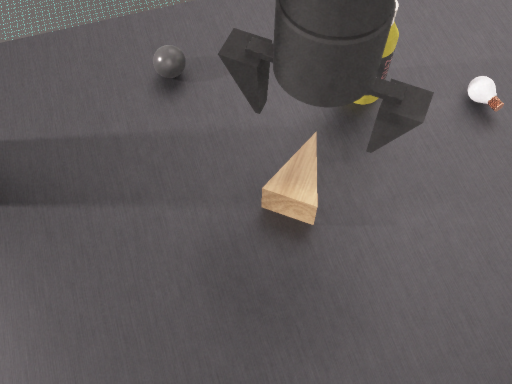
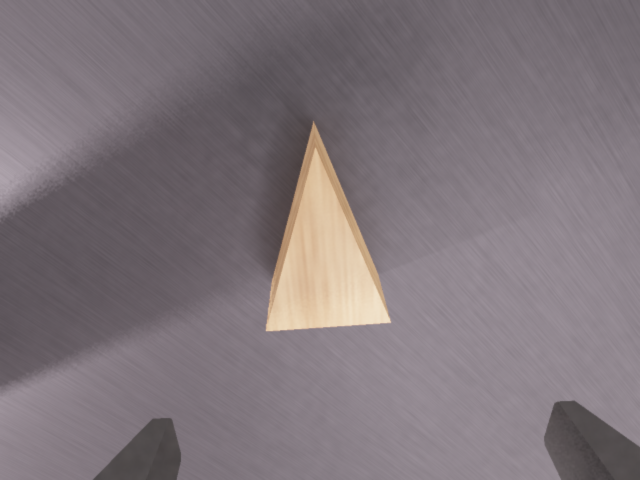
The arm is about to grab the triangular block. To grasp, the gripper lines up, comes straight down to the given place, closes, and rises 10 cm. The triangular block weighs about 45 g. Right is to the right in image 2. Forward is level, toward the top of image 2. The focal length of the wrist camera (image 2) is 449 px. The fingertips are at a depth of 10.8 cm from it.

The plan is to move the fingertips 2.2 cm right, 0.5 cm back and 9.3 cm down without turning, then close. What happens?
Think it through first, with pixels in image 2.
Open fingertips: (284, 258) and (493, 250)
Their height above the table: 1.9 cm
Way in: a finger hits the triangular block at (278, 294).
Answer: A finger hits the triangular block on the way in.

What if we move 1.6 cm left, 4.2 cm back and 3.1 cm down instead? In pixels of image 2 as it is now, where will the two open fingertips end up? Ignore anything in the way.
(171, 443) and (431, 431)

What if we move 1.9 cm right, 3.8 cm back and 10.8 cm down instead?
(282, 300) and (463, 293)

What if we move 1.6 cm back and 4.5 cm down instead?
(216, 357) and (475, 346)
